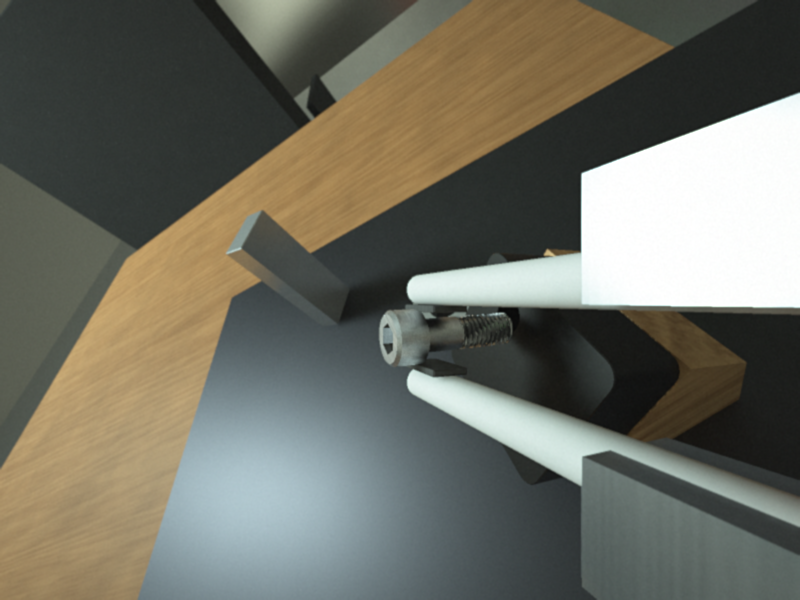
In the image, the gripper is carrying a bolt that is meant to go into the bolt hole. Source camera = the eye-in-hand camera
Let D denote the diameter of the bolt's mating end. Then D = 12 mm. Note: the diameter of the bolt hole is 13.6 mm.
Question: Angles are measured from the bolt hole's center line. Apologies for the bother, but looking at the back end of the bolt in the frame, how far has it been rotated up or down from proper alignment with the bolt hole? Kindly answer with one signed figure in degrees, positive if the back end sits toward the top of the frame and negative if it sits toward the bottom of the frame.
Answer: -3°
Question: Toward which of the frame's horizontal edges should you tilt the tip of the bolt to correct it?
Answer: Toward the bottom edge
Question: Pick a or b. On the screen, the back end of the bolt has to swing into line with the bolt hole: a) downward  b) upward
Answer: b
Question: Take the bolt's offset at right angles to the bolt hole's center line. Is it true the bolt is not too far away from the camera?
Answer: Yes
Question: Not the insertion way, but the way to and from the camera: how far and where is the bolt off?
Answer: 4 mm too close to the camera
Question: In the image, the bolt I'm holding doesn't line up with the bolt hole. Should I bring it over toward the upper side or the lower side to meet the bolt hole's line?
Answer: upper
